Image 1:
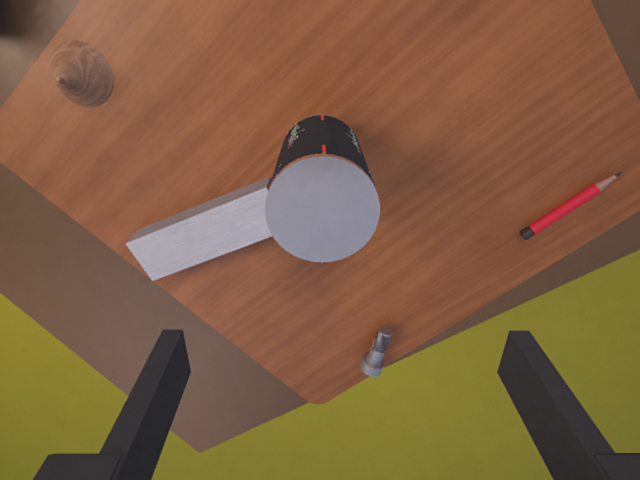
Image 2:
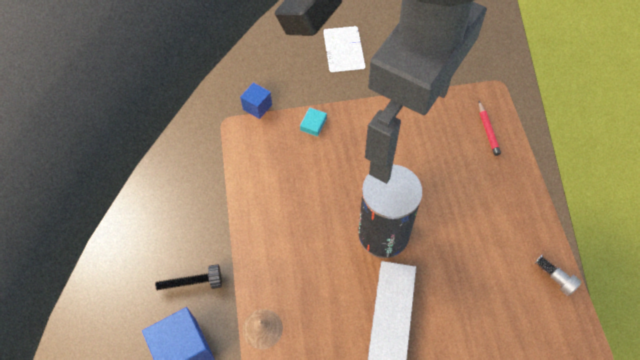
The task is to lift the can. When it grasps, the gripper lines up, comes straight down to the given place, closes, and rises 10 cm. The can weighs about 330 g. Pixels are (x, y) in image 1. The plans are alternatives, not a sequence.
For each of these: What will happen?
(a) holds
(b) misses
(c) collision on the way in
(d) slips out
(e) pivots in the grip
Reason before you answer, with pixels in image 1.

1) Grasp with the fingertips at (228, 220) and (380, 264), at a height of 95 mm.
Way in: clear.
The fingers overlap it by 27 mm from their tips.
They meet a corner or a slope.
That's too steep for friction to hold.
Answer: d

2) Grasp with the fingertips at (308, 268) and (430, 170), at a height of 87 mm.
Way in: clear.
The fingers overlap it by 35 mm from their tips.
They meet a corner or a slope.
That's too steep for friction to hold.
Answer: d

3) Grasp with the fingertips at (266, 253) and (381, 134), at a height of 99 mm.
Way in: clear.
The fingers overlap it by 23 mm from their tips.
Width at the pads: 65 mm
Once gripped, the pads press on it head-on.
Weight: about 330 g
Center of mass: (321, 178), 1 mm horizontally from the middle of where it's gripped
The pads can hold that.
Answer: a

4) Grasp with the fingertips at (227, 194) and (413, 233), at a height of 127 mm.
Way in: clear.
Between the pads: nothing. They close 5 mm short of it.
Answer: b

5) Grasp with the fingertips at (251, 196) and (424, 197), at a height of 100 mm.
Way in: clear.
The fingers overlap it by 22 mm from their tips.
Width at the pads: 67 mm
Once gripped, the pads press on it head-on.
Weight: about 330 g
Center of mass: (321, 178), 2 mm horizontally from the middle of where it's gripped
The pads can hold that.
Answer: a

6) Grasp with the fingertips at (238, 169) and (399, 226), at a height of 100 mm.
Way in: clear.
The fingers overlap it by 22 mm from their tips.
Width at the pads: 65 mm
Once gripped, the pads press on it head-on.
Weight: about 330 g
Center of mass: (321, 178), 1 mm horizontally from the middle of where it's gripped
The pads can hold that.
Answer: a

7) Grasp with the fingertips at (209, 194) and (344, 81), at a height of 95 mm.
Way in: clear.
Between the pads: nothing. They close 3 mm to the side of it.
Answer: b

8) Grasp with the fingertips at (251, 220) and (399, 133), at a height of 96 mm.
Way in: clear.
The fingers overlap it by 26 mm from their tips.
Width at the pads: 65 mm
Once gripped, the pads press on it head-on.
Weight: about 330 g
Center of mass: (321, 178), 10 mm horizontally from the middle of where it's gripped
The pads can hold that.
Answer: a
